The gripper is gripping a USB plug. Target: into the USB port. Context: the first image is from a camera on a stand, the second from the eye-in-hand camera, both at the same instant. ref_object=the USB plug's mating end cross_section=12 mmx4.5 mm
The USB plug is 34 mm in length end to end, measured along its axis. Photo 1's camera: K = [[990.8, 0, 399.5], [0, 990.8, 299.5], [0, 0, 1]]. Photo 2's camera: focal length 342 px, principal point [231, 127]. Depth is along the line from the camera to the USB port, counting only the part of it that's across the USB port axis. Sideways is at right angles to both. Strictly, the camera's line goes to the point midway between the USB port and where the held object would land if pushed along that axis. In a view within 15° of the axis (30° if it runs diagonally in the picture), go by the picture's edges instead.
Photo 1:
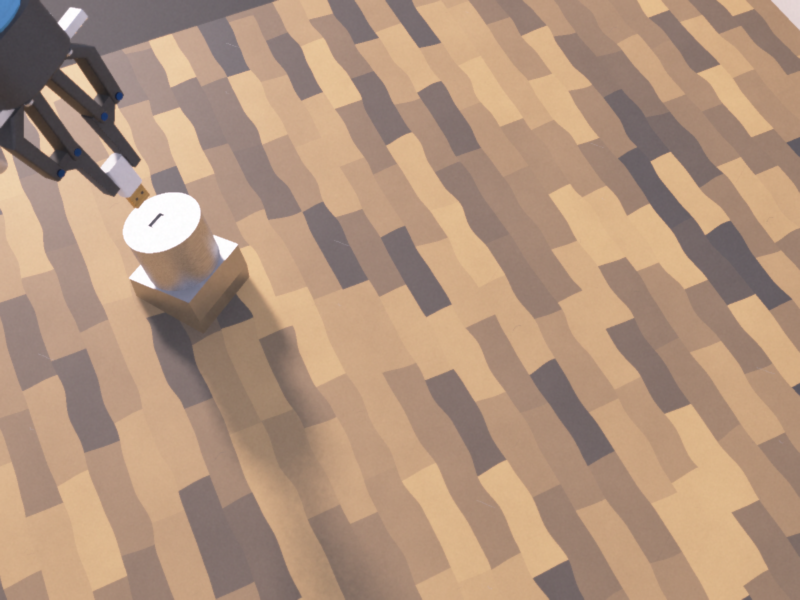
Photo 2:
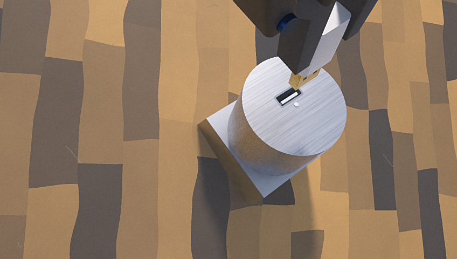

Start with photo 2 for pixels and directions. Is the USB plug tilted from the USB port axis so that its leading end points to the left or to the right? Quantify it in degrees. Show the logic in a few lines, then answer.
Leading end at [302, 79]
10 mm back along its center line: [308, 64]
If it were straight, that would be at [313, 66]
The difference has a component of 4.4 px to the left
At about 2.72 px/mm, that's 4.4 / 2.72 = 1.6 mm
Its back end leans asin(1.6 / 10) = 9° that way, so its leading end points to the right
Final answer: 9 degrees right
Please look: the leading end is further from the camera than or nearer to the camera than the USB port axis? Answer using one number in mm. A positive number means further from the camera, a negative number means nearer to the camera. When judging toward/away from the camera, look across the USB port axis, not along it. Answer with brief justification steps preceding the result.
Photo 2: leading end at [302, 79], USB port at [288, 95]
Photo 1: leading end at [142, 201], USB port at [156, 220]
Let g be the gap along the axis, d the offset away from photo 2's camera, and s the offset to the right in photo 2
s ≈ 0.6 mm
In photo 2 it looks 8.4 mm out along the axis: 0.54 g + 0.84 d = 8.4
In photo 1 it looks 13.6 mm out along the axis: 0.76 g + 0.48 d - 0.45 s = 13.6
Solving: g = 20.1 mm, d = -2.9 mm
Final answer: -2.9
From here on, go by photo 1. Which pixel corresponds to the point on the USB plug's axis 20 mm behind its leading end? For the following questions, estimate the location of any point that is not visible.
[123, 179]
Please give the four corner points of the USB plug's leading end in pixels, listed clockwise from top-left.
[145, 193], [150, 194], [138, 209], [133, 208]
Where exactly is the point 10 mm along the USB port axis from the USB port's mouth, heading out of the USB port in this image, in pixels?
[149, 209]
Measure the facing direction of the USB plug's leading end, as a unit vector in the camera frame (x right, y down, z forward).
[0.35, 0.59, 0.73]
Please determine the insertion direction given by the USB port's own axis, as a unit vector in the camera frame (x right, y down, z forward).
[0.19, 0.61, 0.77]
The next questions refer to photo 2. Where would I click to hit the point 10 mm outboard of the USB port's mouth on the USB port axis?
[296, 85]
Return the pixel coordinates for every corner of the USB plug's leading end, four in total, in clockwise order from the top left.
[287, 82], [310, 68], [317, 75], [295, 90]
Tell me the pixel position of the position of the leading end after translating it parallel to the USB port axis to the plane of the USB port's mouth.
[286, 101]
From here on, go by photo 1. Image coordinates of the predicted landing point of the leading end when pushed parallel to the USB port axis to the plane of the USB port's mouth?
[154, 224]
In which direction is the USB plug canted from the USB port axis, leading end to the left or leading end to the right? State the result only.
Right
